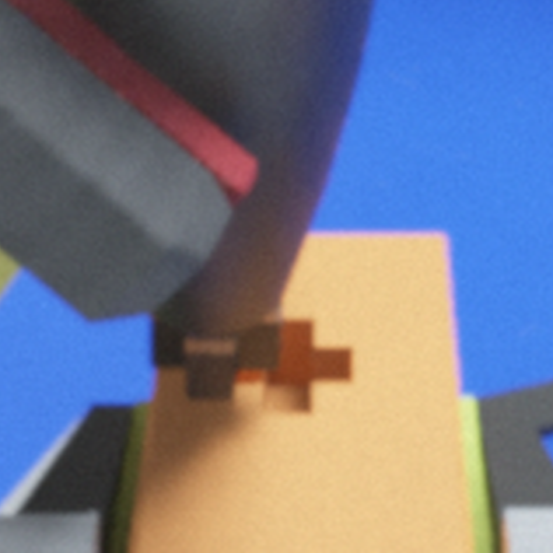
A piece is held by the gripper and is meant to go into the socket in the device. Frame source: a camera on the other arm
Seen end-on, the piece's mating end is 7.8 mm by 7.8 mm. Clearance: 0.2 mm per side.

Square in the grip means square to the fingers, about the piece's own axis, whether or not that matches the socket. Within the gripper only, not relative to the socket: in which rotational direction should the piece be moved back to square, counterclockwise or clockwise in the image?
Clockwise

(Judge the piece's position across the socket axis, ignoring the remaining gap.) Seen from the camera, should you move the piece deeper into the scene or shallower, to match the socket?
Deeper

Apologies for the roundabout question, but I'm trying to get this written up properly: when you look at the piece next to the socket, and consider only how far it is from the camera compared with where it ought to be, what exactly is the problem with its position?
It's too close to the camera

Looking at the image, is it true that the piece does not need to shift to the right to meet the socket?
No

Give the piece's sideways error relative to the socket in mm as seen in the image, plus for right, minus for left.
-4 mm

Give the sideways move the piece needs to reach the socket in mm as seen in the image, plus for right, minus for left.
+4 mm
